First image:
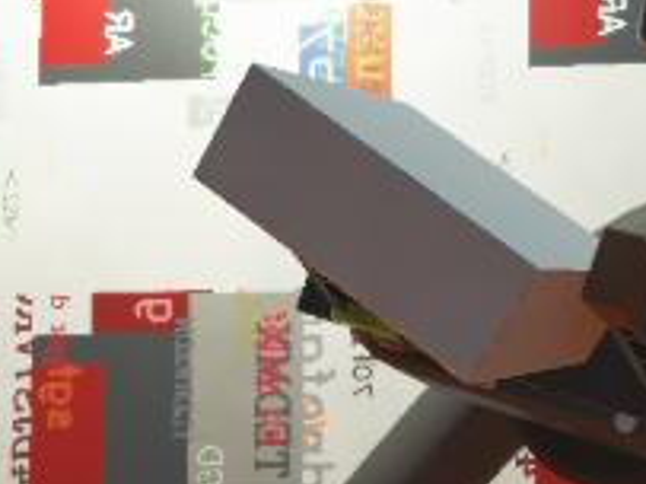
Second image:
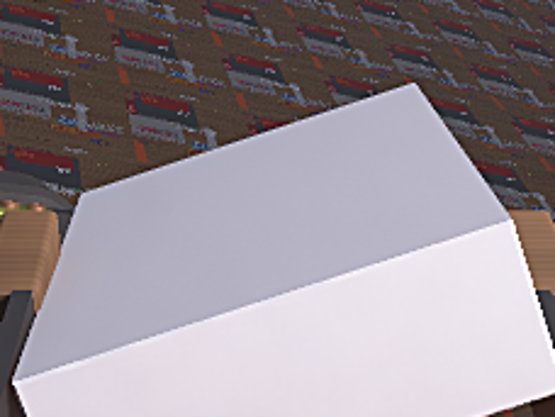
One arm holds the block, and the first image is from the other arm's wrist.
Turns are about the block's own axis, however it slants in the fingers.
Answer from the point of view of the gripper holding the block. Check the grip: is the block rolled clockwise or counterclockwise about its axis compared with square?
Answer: Counterclockwise
